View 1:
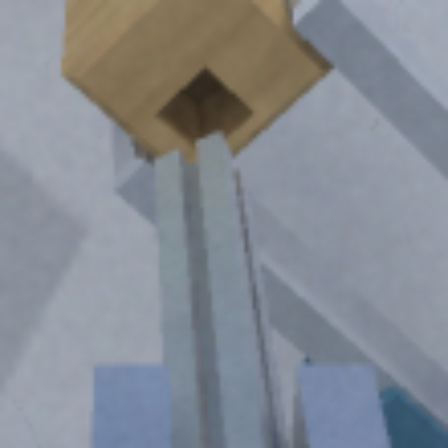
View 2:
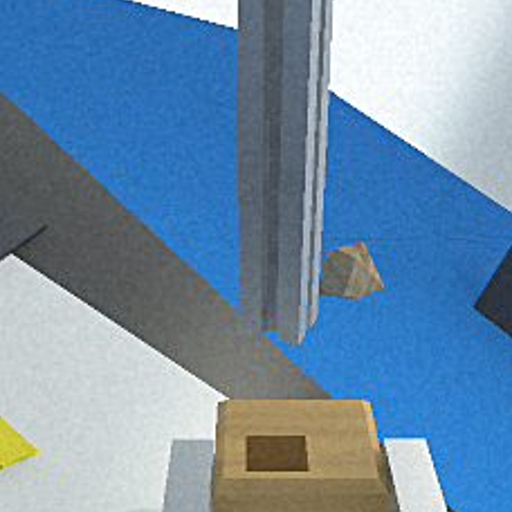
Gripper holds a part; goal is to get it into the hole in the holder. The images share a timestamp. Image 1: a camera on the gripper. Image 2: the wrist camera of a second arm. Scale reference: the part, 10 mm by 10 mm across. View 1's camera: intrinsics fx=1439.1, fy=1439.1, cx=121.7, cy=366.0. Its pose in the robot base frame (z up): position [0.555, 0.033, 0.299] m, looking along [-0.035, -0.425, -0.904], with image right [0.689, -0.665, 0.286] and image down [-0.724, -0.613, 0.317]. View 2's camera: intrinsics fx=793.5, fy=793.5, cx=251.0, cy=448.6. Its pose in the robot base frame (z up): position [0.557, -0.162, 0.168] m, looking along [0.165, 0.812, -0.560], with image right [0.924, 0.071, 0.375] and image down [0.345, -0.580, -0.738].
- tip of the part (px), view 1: (201, 174)
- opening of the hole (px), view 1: (204, 114)
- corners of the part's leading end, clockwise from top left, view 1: (154, 158), (220, 130), (248, 189), (183, 216)
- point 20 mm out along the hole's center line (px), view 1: (212, 172)
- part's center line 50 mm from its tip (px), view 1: (222, 376)
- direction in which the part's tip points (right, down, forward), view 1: [0.00, -0.56, 0.83]
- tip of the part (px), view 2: (279, 326)
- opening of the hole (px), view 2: (276, 452)
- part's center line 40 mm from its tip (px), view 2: (285, 57)
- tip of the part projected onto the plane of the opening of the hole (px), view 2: (276, 444)
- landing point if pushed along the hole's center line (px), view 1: (193, 103)
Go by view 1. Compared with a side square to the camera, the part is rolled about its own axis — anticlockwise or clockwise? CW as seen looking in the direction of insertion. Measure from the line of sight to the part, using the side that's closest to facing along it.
anticlockwise
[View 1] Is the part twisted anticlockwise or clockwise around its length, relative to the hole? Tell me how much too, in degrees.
clockwise, 21 degrees
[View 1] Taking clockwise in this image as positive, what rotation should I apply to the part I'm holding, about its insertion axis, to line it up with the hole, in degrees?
-21°
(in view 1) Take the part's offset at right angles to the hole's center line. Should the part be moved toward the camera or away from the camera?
away from the camera
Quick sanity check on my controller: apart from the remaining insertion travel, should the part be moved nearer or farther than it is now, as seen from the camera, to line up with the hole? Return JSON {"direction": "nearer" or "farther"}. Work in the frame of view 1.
{"direction": "farther"}
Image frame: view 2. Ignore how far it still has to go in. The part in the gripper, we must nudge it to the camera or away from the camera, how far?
To the camera, 2 mm.
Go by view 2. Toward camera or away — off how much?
2 mm away from the camera.
